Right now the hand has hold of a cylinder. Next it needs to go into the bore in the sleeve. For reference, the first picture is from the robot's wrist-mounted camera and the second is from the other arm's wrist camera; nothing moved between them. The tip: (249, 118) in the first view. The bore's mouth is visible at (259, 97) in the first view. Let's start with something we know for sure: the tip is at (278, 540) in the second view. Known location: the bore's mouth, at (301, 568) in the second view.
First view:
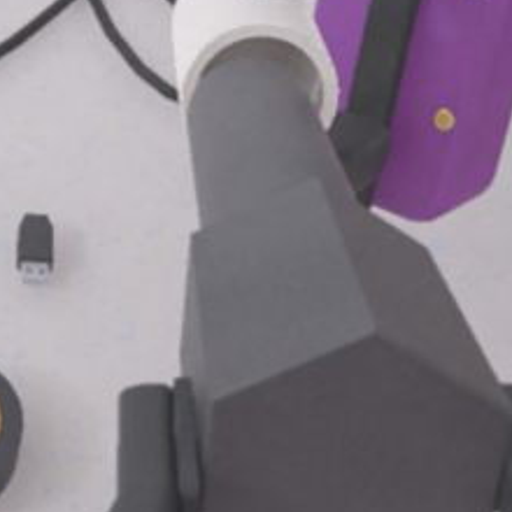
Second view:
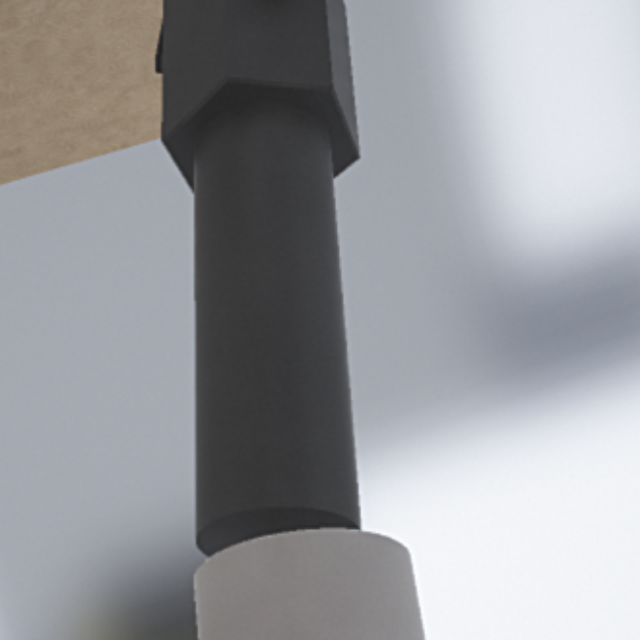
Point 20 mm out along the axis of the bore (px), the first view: (270, 141)
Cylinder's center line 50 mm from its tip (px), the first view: (281, 229)
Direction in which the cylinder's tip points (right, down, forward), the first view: [-0.02, -0.35, 0.94]
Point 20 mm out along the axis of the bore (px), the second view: (284, 439)
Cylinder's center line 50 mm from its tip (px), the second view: (266, 256)
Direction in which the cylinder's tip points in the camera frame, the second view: [-0.01, 0.90, -0.44]
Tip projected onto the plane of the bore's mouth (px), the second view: (282, 573)
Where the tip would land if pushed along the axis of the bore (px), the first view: (247, 107)

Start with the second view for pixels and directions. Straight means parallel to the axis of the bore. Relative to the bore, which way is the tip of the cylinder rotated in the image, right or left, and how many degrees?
Left, 4 degrees

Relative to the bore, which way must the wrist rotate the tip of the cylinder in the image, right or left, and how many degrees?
Right, 4 degrees

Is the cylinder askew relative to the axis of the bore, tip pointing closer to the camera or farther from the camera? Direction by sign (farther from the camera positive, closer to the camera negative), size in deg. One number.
-1

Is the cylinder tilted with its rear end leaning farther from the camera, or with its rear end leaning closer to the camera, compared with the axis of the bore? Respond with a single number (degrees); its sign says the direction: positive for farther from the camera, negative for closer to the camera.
1

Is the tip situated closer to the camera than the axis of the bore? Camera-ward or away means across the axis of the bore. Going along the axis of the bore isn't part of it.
No

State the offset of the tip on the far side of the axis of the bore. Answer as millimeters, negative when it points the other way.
1.4

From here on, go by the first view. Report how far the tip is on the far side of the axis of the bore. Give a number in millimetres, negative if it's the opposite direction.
1.5
